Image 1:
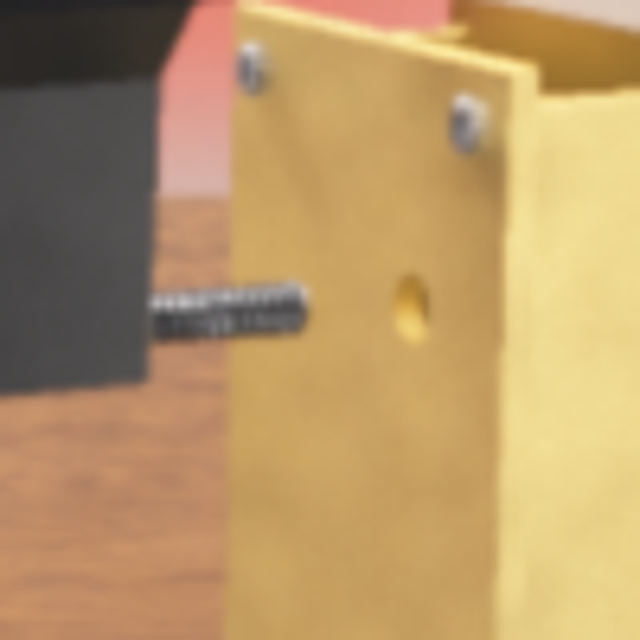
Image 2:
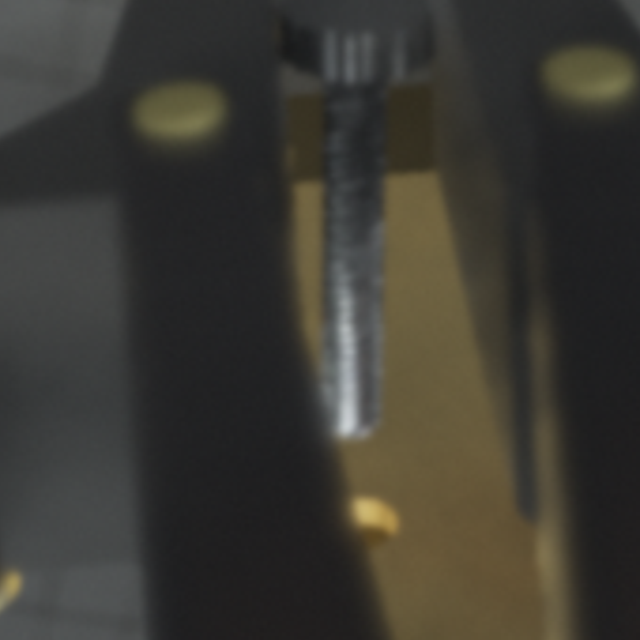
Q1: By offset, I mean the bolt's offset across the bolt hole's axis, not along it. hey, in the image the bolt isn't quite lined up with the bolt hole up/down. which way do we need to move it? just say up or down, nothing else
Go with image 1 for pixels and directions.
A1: down
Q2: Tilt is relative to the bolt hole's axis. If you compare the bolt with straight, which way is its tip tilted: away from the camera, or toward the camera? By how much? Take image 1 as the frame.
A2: Toward the camera, 5 degrees
